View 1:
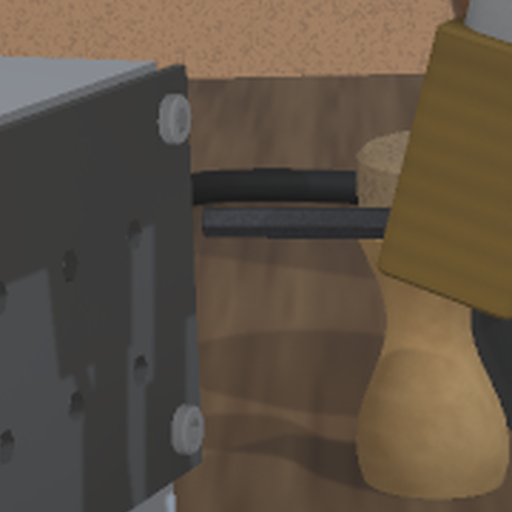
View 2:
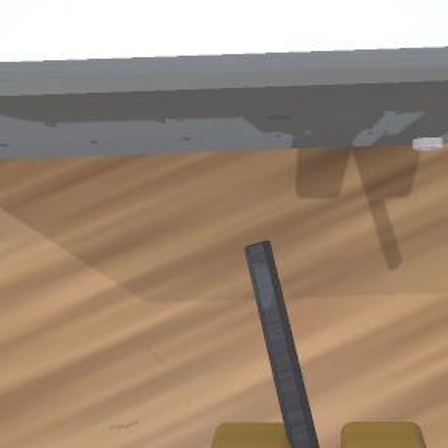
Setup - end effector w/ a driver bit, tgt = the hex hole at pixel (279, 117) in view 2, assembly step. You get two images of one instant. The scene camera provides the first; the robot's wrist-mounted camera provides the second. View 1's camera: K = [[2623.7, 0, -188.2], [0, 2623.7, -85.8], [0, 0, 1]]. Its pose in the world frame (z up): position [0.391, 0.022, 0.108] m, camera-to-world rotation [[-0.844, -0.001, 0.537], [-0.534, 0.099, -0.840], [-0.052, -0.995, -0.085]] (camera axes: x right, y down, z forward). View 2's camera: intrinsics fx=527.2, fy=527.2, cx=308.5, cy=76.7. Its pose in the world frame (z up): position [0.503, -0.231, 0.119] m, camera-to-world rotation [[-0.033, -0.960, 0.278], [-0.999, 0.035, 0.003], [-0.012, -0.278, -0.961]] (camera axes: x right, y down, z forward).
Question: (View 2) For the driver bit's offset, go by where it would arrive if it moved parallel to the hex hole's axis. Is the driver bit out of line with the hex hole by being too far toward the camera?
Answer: Yes
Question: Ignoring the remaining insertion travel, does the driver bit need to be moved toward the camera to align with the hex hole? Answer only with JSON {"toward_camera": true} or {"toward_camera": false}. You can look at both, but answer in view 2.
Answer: {"toward_camera": false}
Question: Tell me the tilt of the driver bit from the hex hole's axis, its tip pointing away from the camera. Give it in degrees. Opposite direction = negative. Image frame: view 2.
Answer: 1.7
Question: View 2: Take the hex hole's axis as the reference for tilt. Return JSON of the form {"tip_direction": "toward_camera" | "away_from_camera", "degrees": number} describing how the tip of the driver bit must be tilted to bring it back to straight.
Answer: {"tip_direction": "toward_camera", "degrees": 1.7}
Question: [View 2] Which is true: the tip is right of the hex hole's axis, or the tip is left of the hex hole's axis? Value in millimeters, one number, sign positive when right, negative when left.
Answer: -3.3
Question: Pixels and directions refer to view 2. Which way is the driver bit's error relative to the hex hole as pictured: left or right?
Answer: Left
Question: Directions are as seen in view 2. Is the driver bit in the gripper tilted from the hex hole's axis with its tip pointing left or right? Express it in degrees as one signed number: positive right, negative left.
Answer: -13.4
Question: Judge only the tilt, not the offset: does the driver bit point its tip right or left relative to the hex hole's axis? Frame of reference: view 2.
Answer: Left
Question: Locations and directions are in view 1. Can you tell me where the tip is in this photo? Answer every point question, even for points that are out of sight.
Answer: (204, 222)
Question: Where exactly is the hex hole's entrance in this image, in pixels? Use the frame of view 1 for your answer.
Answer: (69, 265)
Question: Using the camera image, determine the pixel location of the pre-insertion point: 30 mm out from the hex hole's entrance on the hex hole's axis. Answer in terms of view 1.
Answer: (334, 287)
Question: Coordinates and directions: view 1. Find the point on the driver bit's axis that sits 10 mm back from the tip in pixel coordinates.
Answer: (301, 222)
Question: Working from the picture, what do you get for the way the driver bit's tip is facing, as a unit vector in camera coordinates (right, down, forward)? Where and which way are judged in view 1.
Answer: [-0.94, 0.03, 0.33]
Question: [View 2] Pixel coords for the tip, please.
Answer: (256, 243)
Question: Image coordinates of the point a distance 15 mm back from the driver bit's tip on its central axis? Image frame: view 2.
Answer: (287, 373)
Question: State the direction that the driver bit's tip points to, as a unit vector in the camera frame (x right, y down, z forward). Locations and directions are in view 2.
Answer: [-0.26, -0.92, 0.28]
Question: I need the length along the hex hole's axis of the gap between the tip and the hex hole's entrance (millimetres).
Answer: 17.1 mm
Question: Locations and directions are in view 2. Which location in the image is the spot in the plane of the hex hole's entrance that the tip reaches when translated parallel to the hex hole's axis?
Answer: (256, 108)
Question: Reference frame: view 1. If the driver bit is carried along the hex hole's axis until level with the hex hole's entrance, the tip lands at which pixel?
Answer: (55, 211)
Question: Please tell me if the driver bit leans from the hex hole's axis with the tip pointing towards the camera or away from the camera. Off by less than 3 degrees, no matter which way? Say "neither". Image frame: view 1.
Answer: Towards
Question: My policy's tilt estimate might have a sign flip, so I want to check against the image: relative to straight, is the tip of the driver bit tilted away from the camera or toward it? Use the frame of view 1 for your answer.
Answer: The tip is tilted toward the camera.
